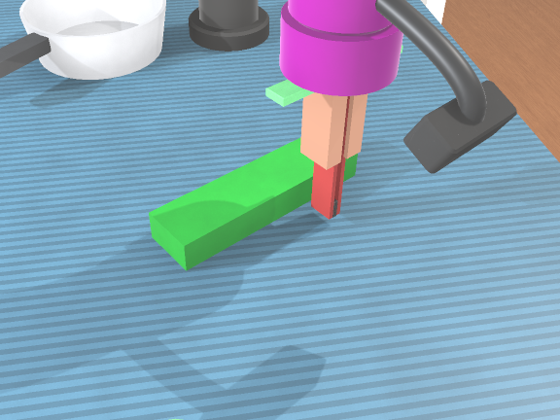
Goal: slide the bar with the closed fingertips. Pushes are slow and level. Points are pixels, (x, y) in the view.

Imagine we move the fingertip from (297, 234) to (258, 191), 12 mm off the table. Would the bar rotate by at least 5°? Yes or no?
No
